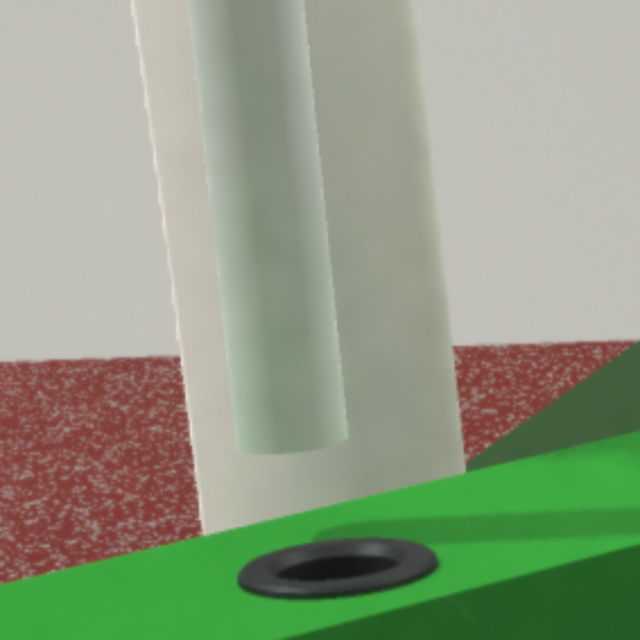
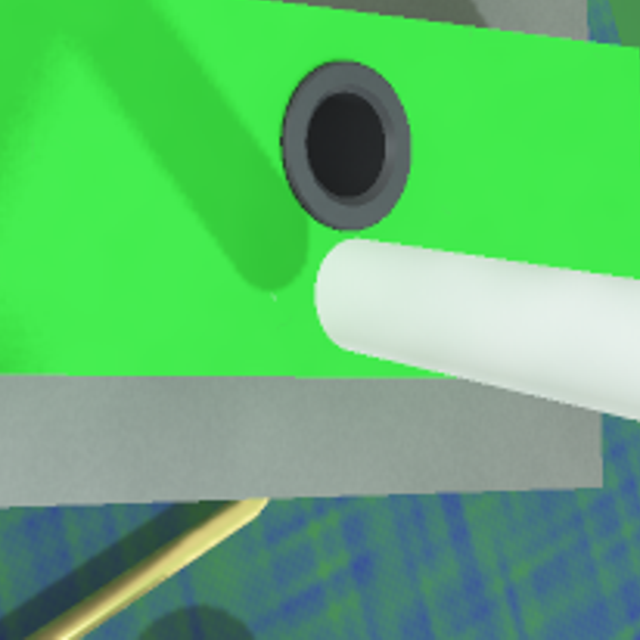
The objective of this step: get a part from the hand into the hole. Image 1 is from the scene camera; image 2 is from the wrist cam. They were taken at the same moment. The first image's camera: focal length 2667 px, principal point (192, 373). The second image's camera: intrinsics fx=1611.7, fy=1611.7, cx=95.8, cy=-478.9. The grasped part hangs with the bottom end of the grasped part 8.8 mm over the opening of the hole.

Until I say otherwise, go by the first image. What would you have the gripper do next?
Shift the part 3.1 mm right and 16.2 mm to the near side. Then guide it straight in.
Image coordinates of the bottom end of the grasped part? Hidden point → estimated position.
(292, 441)
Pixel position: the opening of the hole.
(336, 561)
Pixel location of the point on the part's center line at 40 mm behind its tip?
(250, 46)
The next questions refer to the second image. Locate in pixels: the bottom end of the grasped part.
(356, 294)
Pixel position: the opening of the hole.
(351, 144)
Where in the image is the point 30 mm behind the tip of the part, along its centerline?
(552, 332)
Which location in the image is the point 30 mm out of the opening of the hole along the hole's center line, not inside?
(528, 157)
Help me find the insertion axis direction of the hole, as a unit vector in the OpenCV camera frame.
[-0.49, 0.28, 0.83]
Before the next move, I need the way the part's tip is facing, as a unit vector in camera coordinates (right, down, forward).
[-0.49, 0.28, 0.83]
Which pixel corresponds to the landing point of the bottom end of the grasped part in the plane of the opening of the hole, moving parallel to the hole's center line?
(309, 285)
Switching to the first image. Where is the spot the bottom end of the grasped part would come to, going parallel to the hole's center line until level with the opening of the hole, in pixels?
(301, 526)
